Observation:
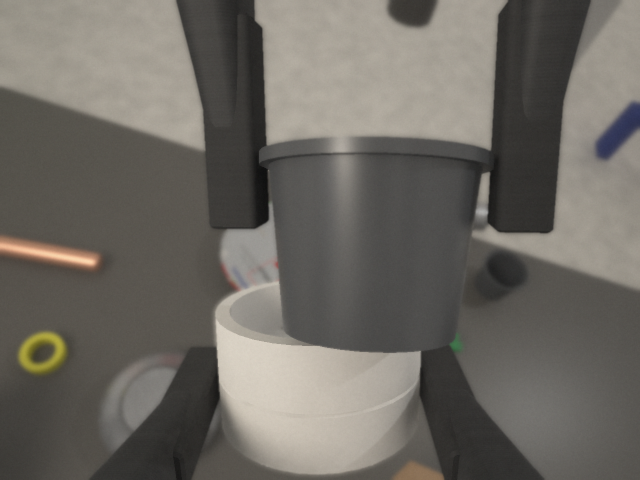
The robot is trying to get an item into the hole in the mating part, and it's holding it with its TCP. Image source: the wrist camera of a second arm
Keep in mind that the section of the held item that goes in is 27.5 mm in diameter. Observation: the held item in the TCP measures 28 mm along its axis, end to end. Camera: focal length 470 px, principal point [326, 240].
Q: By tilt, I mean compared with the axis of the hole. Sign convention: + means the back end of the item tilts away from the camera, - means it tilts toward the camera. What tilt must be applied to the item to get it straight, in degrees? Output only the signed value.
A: -9

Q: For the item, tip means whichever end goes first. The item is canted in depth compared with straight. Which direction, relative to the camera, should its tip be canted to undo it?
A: Away from the camera

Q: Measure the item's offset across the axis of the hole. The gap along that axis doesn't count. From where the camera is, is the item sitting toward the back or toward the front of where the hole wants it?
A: front

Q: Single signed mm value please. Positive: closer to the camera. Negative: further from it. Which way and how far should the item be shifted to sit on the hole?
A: -19.4

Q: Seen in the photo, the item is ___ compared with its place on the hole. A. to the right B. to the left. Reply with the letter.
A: A

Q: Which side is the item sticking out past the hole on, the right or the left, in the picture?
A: right

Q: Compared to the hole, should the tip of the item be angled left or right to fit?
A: Right.
